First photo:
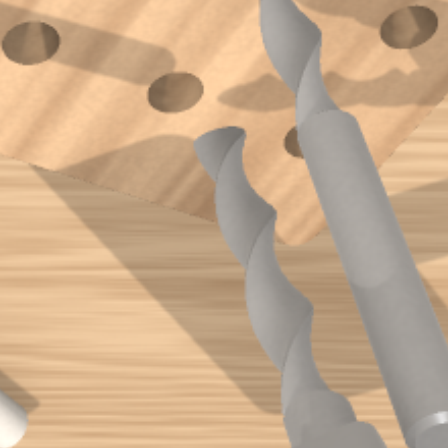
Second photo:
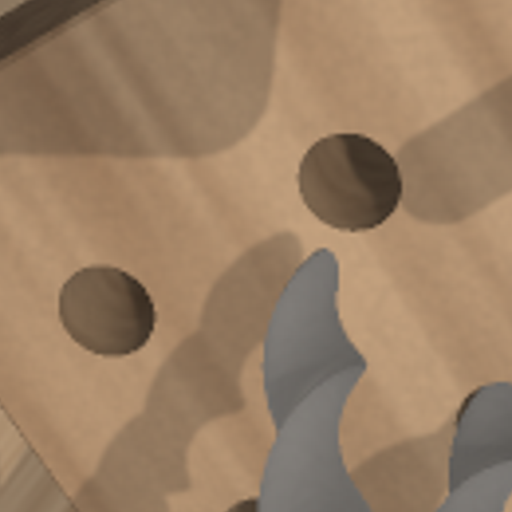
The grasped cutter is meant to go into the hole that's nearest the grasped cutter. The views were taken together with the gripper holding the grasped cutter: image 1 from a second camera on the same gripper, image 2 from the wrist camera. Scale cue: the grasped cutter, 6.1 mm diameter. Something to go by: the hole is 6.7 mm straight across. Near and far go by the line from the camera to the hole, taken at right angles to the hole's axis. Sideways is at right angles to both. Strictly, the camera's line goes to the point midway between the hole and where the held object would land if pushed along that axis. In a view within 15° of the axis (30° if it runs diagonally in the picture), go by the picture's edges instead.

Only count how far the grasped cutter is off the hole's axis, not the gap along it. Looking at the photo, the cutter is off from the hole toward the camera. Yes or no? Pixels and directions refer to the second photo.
No
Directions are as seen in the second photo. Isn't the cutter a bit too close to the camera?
No
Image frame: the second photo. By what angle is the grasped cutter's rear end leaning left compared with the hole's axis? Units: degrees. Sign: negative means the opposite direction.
-12
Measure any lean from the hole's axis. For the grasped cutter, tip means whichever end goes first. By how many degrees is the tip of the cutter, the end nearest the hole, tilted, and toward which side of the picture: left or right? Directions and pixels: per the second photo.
12° to the left
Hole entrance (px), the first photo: x=175, y=92
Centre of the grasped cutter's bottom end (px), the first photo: x=219, y=138
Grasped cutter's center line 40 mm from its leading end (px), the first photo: x=304, y=379
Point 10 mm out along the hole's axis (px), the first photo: x=192, y=153
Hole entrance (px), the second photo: x=349, y=182
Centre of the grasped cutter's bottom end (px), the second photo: x=315, y=291
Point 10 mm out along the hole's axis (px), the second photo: x=317, y=245
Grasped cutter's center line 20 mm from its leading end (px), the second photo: x=315, y=470
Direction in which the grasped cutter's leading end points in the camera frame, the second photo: [0.00, -0.56, 0.83]
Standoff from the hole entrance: 9.3 mm
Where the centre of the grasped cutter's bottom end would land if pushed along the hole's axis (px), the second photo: x=344, y=231
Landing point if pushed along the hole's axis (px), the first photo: x=202, y=82
